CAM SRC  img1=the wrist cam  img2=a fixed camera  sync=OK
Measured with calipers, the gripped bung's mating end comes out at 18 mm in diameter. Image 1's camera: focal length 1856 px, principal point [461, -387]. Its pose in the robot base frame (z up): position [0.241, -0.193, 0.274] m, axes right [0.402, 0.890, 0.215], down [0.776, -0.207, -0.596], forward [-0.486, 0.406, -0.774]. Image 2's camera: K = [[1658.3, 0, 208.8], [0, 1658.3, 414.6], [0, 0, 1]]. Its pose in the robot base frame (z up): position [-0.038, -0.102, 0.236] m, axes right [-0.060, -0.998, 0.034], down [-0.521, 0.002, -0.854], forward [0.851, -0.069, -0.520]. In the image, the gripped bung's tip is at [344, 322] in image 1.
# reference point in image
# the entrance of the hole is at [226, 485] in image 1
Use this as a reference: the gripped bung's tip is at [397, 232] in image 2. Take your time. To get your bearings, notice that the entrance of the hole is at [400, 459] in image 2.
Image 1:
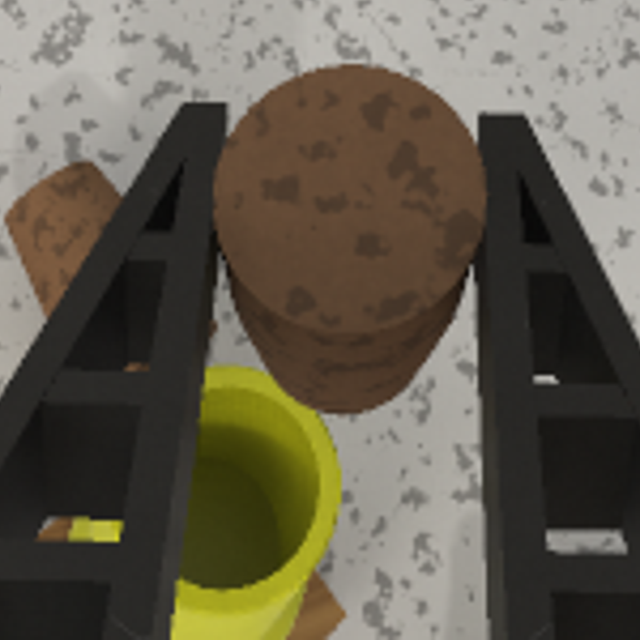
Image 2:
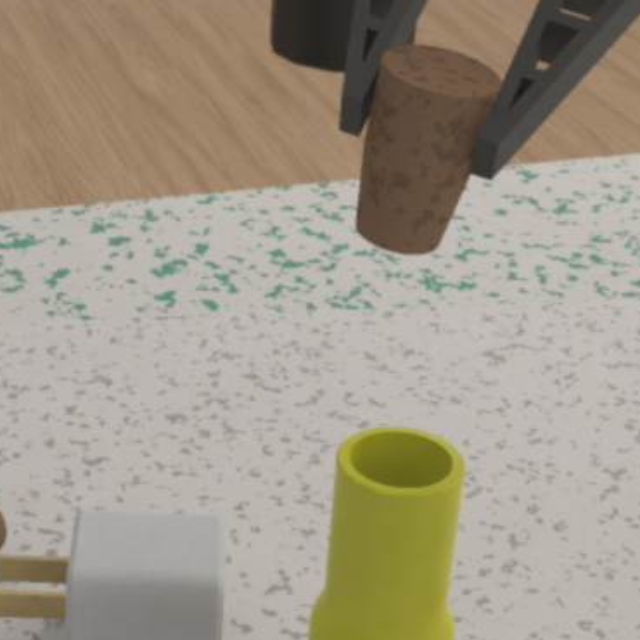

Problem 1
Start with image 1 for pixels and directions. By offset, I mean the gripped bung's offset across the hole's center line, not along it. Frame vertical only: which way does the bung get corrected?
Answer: Toward the bottom

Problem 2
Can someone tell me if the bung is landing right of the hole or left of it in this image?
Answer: It's landing right of it.

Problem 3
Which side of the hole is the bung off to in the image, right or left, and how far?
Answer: Right, 4.2 mm

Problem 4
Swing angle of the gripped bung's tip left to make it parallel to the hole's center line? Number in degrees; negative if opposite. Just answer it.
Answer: 8.7

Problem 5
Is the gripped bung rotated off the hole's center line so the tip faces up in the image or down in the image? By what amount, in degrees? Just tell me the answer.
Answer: down, 0.3°
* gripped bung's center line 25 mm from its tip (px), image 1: [349, 213]
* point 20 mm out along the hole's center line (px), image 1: [252, 434]
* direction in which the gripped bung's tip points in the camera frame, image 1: [-0.06, 0.61, 0.79]
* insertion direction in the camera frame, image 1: [-0.21, 0.60, 0.77]
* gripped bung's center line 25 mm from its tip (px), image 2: [435, 93]
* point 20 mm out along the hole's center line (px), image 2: [411, 362]
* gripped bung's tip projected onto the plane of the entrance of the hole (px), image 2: [374, 461]
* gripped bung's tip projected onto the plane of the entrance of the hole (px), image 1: [270, 457]
